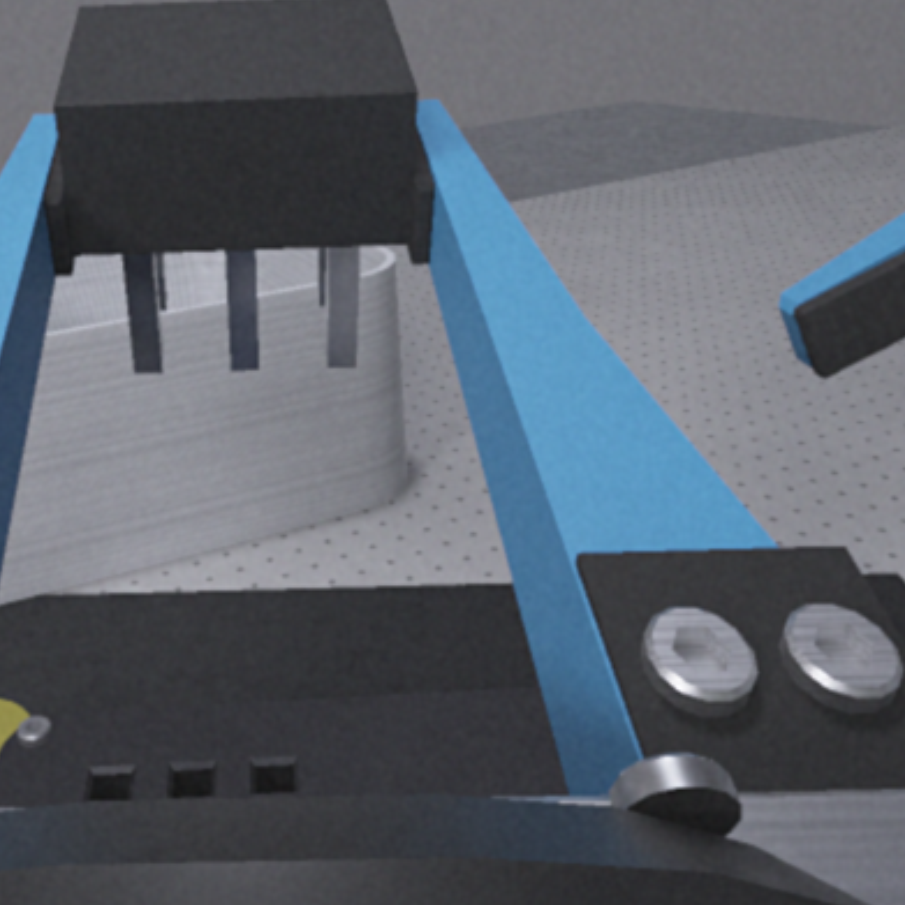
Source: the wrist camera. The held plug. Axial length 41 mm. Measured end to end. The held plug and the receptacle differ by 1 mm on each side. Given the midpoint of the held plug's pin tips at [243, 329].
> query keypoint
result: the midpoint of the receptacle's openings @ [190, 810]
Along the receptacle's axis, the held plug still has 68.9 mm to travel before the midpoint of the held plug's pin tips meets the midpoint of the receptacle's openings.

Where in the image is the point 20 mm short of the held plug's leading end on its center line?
[238, 201]
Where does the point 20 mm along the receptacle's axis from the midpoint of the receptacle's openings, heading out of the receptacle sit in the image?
[177, 681]
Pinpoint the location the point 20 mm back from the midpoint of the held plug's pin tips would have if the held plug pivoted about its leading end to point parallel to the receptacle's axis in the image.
[231, 179]
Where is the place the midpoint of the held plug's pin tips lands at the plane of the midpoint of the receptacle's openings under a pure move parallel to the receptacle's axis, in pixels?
[281, 799]
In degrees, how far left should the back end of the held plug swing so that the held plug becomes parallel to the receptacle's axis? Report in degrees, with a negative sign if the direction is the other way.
+1
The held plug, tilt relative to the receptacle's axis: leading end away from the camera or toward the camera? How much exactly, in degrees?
22° away
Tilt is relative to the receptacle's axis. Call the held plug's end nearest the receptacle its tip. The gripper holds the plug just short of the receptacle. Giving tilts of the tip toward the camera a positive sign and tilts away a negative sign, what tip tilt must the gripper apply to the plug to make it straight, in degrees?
+22°
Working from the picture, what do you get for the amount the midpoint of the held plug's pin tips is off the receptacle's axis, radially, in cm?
1.29
